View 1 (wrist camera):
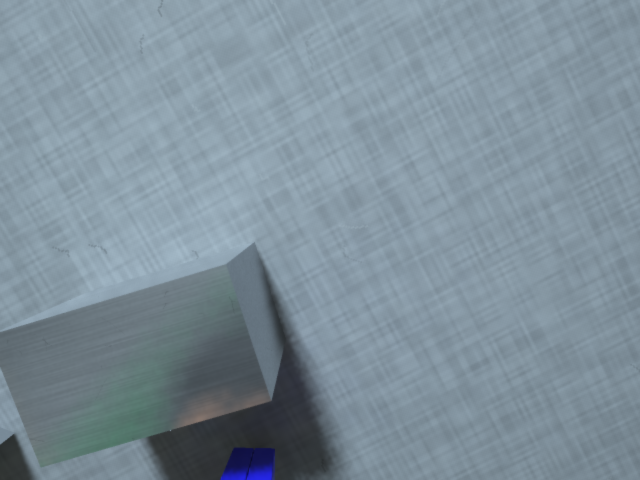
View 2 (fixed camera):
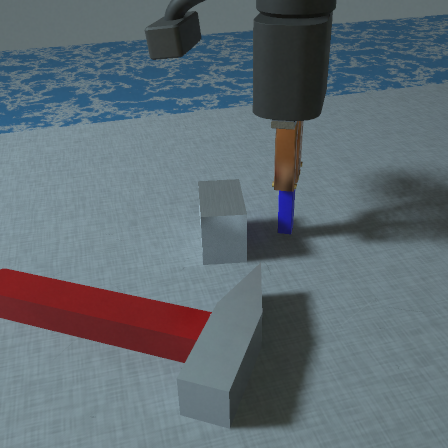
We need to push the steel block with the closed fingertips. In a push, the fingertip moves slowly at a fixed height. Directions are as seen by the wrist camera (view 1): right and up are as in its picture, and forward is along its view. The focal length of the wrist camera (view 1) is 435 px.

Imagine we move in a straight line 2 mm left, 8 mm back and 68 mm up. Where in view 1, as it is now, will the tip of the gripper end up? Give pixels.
(242, 267)

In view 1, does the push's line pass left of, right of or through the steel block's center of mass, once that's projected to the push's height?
Right of it

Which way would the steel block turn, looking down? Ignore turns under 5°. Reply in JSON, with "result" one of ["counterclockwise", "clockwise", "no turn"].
{"result": "counterclockwise"}

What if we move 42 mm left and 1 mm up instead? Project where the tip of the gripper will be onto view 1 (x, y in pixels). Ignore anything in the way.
(132, 462)
